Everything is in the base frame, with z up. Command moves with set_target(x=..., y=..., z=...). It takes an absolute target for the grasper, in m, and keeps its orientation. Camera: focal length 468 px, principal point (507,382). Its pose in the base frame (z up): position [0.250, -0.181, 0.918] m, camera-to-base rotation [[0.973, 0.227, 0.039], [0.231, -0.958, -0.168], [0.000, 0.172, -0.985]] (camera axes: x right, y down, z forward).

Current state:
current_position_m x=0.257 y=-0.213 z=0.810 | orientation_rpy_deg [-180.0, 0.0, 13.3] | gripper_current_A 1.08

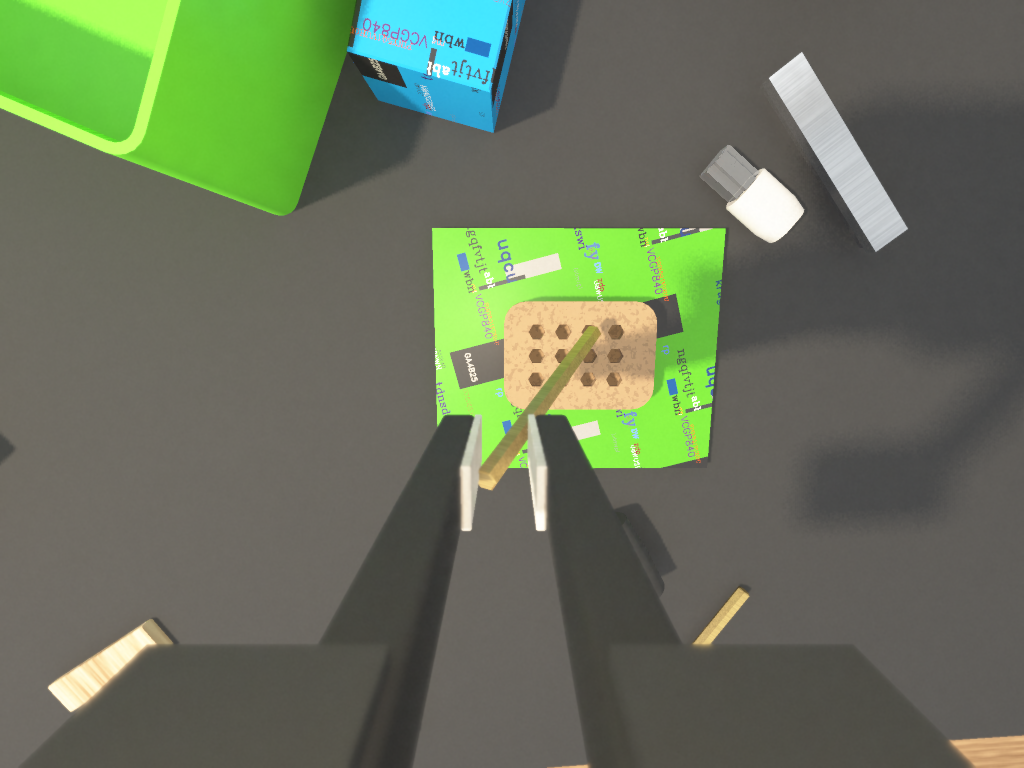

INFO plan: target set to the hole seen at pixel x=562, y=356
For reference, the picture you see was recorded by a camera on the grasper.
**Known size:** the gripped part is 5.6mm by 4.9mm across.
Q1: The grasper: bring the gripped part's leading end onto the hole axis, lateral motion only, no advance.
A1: set_target(x=0.250, y=-0.224, z=0.810)
